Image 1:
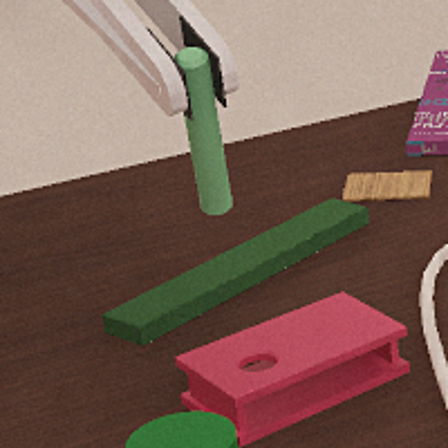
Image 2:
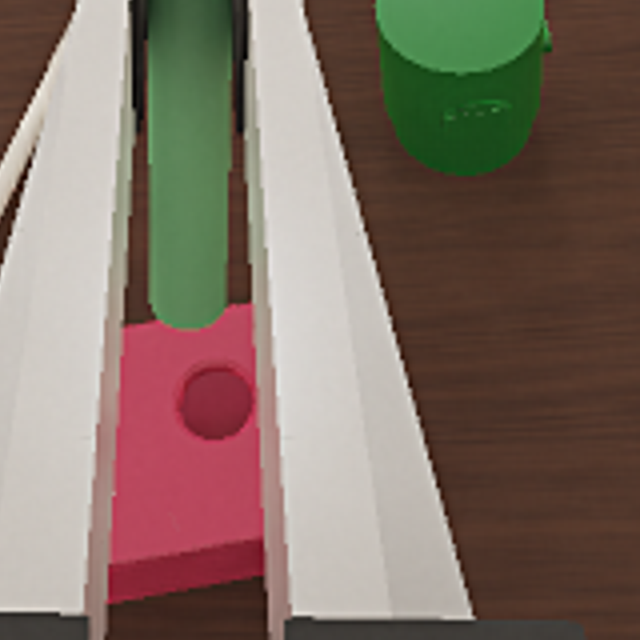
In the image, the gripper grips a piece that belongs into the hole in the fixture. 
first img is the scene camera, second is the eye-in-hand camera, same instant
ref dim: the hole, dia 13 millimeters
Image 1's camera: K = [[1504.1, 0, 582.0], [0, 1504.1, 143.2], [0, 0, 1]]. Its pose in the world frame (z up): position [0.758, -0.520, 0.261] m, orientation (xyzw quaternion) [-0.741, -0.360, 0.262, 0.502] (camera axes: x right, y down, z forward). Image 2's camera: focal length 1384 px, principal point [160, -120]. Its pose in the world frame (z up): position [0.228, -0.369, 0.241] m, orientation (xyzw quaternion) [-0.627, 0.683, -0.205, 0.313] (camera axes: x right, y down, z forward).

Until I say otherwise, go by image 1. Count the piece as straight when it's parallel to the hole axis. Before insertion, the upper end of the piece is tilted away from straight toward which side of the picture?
Left

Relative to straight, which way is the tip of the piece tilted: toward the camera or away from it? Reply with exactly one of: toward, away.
away

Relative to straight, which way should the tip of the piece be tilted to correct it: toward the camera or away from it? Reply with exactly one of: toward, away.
toward

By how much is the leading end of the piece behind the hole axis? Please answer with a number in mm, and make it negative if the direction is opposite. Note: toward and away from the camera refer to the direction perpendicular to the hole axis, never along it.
7.9

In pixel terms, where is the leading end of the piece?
[217, 207]

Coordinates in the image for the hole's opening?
[257, 360]

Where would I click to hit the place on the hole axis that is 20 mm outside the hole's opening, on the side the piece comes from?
[251, 308]

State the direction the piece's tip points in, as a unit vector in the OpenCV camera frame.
[-0.03, 0.75, 0.66]

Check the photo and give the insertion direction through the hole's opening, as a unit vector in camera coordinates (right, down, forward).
[0.03, 0.93, 0.36]

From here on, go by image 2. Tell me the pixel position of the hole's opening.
[214, 399]

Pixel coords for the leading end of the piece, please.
[188, 309]

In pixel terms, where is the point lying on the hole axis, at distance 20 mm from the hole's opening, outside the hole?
[197, 349]

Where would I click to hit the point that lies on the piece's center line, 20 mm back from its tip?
[188, 197]

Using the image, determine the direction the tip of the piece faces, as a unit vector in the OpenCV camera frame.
[0.01, 0.88, 0.48]

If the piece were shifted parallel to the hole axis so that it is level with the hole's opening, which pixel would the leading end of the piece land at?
[239, 457]

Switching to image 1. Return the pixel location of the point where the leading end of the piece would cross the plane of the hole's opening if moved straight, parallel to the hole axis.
[235, 353]

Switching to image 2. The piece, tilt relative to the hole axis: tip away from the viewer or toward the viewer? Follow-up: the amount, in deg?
15.0° toward

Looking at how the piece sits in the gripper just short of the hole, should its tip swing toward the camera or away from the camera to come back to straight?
Its tip should swing 15.0° away from the camera.
